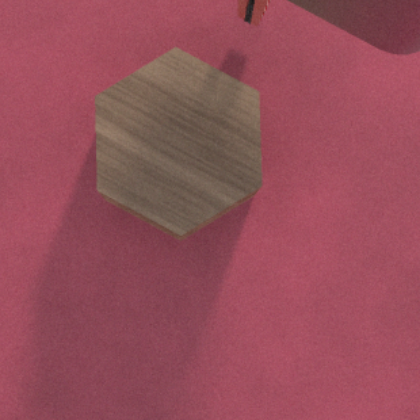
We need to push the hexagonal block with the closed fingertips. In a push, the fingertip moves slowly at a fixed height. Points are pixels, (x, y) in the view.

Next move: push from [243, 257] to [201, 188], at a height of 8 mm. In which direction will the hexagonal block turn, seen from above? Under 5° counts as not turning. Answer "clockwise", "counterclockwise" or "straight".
straight

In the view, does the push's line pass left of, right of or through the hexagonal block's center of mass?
Through it

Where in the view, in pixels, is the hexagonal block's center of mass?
[178, 148]

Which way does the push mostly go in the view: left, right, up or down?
up
